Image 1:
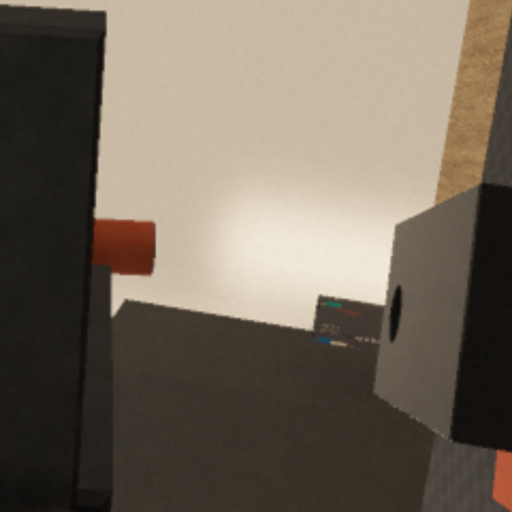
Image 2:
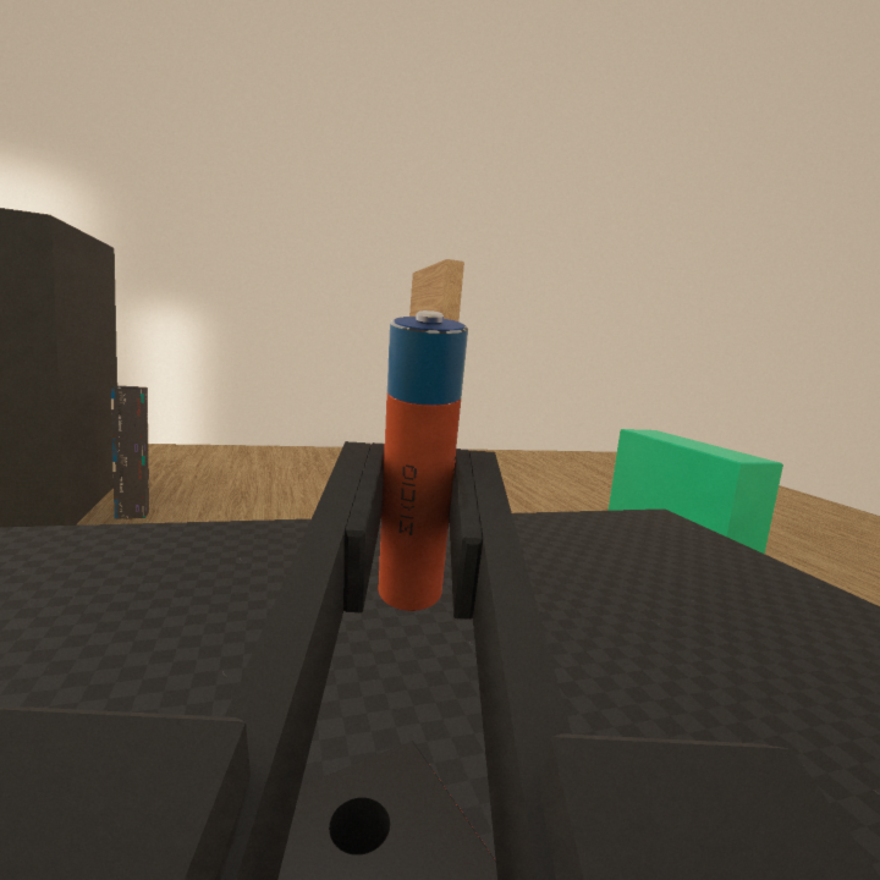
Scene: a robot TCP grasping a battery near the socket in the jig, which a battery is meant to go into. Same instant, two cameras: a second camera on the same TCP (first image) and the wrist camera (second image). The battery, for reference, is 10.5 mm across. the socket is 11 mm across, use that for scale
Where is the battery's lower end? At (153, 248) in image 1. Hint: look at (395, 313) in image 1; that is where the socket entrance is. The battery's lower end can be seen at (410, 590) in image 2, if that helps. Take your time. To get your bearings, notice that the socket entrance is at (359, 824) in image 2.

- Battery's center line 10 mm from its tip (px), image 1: (101, 245)
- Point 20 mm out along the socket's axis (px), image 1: (287, 296)
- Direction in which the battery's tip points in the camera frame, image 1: [1.00, 0.06, 0.05]
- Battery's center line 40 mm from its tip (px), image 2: (427, 352)
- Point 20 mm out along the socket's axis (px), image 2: (366, 727)
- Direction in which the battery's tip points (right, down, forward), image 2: [-0.08, 0.93, 0.37]
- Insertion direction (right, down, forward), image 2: [-0.09, 0.98, 0.17]
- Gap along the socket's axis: 46.3 mm
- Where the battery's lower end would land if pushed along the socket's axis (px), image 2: (390, 827)
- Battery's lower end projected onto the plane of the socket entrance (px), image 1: (401, 288)
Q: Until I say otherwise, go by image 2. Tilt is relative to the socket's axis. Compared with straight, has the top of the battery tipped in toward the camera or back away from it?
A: It has tipped 11.7 degrees in toward the camera.
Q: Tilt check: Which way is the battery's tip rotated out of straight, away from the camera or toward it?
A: The tip is rotated 11.7° away from the camera.
